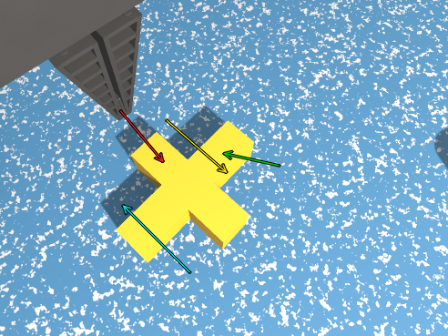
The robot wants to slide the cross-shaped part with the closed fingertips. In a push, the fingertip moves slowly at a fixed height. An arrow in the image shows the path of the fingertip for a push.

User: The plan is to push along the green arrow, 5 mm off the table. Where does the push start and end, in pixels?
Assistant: From (279, 165) to (224, 153)

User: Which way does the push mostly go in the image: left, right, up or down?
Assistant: left

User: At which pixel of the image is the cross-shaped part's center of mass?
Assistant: (188, 189)

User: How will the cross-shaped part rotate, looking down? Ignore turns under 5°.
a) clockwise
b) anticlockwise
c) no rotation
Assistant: b
